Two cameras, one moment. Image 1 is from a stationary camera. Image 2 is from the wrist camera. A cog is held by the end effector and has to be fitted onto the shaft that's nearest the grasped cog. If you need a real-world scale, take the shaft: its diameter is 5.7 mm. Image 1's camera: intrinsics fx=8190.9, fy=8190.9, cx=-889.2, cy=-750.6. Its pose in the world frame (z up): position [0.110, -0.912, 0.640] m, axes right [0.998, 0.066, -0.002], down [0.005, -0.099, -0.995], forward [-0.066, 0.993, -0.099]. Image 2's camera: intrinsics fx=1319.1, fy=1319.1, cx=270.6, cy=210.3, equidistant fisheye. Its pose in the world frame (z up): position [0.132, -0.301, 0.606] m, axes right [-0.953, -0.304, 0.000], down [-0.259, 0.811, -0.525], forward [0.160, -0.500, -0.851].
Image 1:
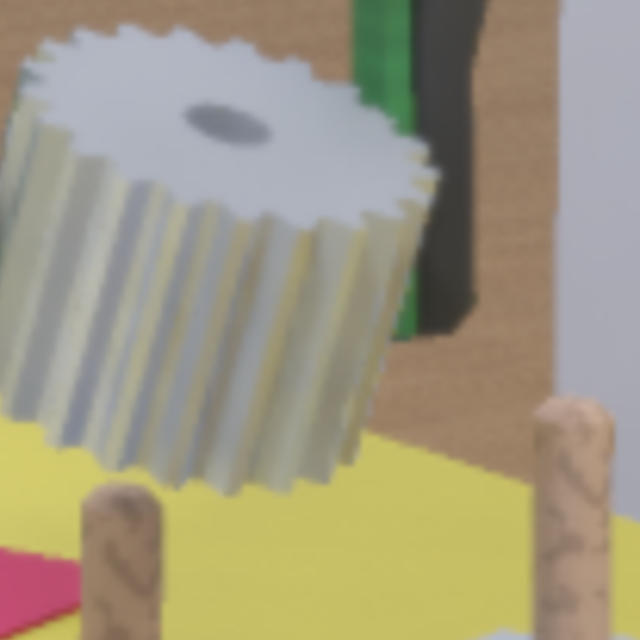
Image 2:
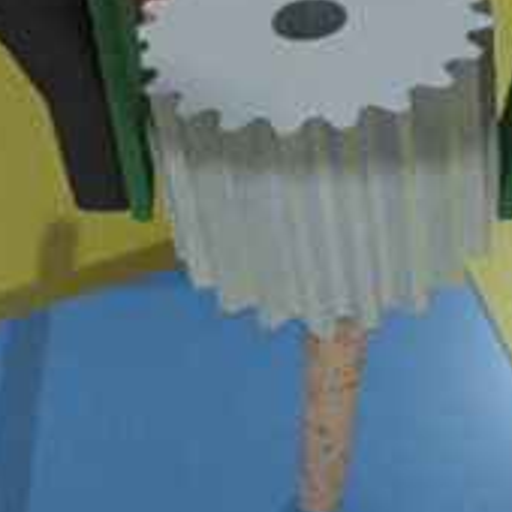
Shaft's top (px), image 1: [122, 488]
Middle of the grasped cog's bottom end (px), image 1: [155, 388]
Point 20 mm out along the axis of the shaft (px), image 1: [125, 203]
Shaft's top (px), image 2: [338, 306]
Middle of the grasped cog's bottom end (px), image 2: [336, 212]
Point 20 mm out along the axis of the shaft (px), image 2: [349, 187]
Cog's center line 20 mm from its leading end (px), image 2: [309, 22]
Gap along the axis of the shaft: 8.2 mm
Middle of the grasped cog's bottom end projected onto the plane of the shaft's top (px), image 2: [332, 259]
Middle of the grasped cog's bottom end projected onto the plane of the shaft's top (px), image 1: [154, 505]
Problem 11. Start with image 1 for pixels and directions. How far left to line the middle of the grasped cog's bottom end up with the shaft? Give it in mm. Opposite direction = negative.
2.2
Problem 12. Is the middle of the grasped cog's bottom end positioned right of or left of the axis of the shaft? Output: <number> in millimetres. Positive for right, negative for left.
2.2
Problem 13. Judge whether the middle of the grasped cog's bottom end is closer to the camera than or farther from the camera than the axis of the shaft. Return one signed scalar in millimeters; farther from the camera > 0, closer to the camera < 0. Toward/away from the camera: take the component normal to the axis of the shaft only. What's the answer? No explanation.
-4.5
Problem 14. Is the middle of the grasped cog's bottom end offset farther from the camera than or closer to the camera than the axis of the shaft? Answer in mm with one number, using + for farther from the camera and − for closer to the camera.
-4.5
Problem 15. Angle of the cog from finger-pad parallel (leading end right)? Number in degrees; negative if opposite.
-8
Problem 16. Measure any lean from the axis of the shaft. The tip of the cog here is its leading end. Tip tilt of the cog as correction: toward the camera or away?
As correction, the tip should be tilted 13° toward the camera.
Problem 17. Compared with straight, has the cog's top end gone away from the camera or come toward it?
Toward
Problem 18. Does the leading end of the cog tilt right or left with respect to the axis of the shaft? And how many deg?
Left, 13°
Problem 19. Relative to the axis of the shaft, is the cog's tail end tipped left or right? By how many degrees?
Right, 13°
